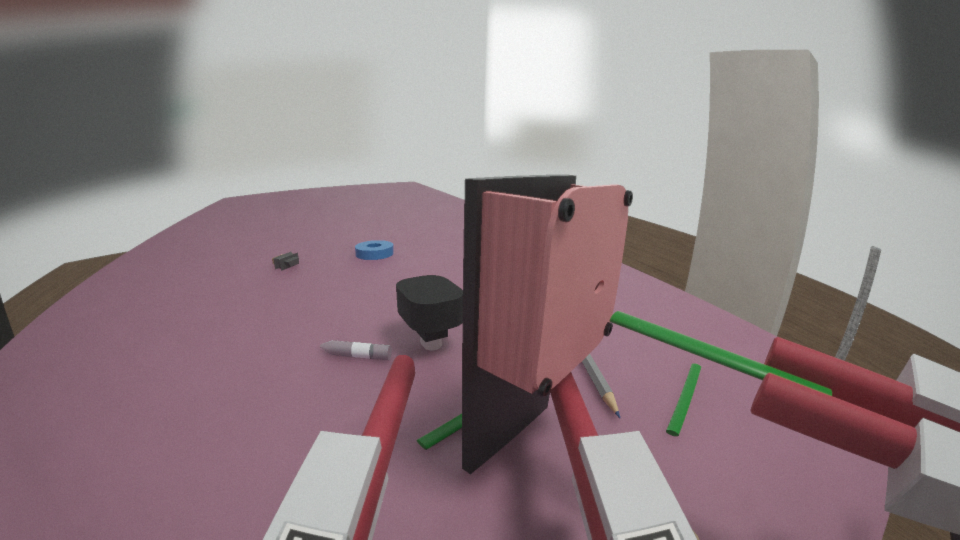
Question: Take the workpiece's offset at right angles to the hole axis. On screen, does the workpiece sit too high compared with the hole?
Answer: No
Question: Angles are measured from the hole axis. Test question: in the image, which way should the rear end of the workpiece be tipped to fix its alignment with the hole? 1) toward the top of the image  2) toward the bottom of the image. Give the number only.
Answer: 1
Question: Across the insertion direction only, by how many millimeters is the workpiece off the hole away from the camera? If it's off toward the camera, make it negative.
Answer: -3.2 mm
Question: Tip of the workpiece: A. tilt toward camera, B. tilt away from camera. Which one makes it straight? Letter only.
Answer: A
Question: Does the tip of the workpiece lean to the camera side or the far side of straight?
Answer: It leans to the far side, by 5°.
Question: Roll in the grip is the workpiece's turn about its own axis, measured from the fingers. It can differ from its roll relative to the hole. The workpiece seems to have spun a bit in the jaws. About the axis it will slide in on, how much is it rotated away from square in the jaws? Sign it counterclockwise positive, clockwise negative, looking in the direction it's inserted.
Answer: -16°
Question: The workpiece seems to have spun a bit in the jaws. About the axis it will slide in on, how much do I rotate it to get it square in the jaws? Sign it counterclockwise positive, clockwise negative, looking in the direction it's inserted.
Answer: 16°
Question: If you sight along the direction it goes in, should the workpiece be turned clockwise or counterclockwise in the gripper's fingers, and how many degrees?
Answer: Counterclockwise, 16 degrees
